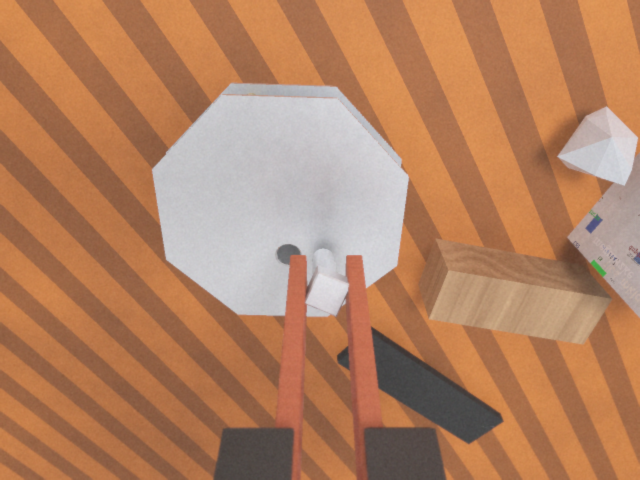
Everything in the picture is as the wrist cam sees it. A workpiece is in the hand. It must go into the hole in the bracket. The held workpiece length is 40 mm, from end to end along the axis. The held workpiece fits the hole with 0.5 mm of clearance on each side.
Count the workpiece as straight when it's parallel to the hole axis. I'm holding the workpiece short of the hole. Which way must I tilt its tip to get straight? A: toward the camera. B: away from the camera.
A
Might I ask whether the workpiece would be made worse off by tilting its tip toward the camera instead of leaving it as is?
No
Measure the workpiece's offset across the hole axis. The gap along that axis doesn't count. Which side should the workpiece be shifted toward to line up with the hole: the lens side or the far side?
the far side
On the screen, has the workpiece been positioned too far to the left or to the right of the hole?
It has been positioned too far to the right.
